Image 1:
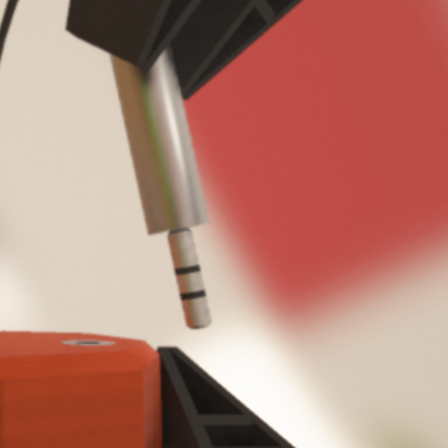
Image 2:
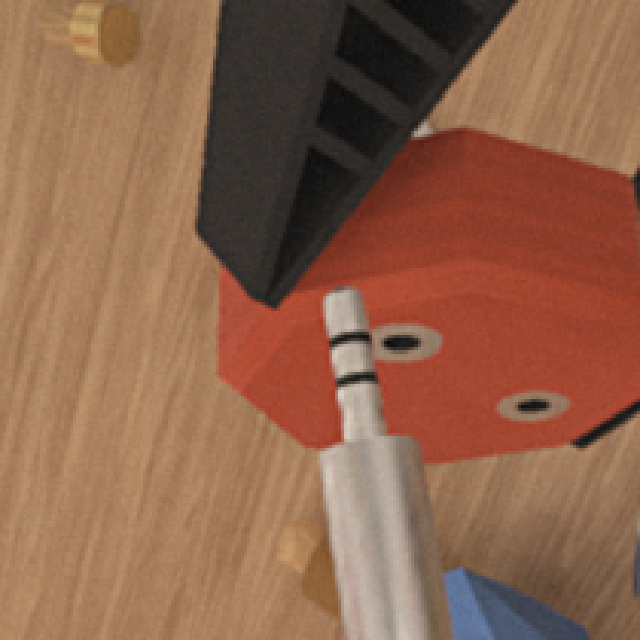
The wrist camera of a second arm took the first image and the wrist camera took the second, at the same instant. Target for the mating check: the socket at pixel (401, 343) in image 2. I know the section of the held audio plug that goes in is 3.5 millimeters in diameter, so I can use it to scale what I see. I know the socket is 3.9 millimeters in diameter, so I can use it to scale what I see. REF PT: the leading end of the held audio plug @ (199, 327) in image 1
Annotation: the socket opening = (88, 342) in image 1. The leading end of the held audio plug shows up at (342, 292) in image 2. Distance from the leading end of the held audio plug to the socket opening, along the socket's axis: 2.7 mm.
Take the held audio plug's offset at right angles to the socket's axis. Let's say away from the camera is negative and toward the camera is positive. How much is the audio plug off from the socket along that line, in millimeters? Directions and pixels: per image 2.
+15.0 mm

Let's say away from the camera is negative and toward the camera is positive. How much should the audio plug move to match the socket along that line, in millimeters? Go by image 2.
-15.0 mm
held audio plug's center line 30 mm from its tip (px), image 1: (154, 120)

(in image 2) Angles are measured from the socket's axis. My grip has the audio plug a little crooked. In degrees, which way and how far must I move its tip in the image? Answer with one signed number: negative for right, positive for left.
-8°

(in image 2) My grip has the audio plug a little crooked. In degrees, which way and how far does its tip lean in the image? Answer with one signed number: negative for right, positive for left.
8°
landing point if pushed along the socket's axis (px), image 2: (342, 264)
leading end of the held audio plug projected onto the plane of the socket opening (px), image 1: (200, 347)
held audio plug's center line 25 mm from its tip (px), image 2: (390, 582)
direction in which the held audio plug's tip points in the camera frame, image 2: [-0.17, -0.96, 0.22]

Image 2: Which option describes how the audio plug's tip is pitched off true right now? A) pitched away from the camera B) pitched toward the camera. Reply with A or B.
B

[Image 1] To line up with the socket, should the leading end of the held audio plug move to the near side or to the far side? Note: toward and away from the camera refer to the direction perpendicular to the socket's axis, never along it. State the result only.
far side

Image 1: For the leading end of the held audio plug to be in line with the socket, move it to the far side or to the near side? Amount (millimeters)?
far side, 2.6 mm

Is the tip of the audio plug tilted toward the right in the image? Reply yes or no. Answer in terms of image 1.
yes

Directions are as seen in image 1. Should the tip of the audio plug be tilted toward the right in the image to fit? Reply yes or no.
no
